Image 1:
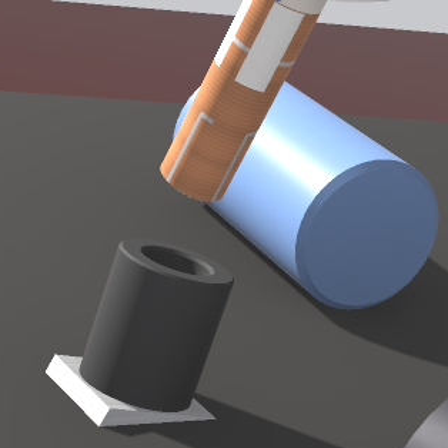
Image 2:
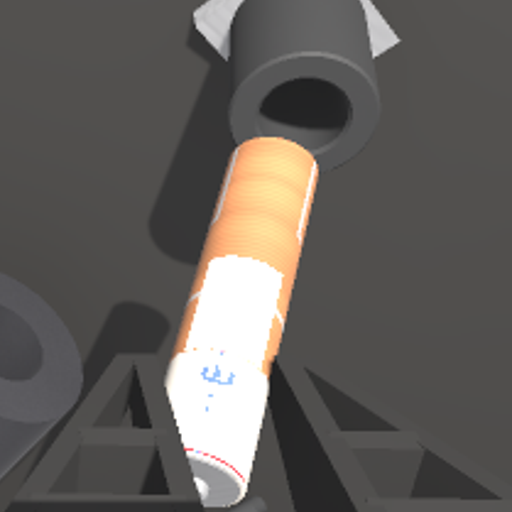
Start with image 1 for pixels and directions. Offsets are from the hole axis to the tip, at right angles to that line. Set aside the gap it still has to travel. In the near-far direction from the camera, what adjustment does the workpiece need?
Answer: Move it farther from the camera.
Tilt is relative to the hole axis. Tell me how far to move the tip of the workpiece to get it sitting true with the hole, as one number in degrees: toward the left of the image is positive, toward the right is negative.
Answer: -8°
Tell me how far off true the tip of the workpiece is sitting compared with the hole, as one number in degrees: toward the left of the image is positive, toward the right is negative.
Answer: 8°
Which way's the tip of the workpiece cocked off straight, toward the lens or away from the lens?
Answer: Away
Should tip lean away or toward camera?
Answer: toward
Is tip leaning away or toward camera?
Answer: away
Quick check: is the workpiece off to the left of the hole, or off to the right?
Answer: It's off to the left.
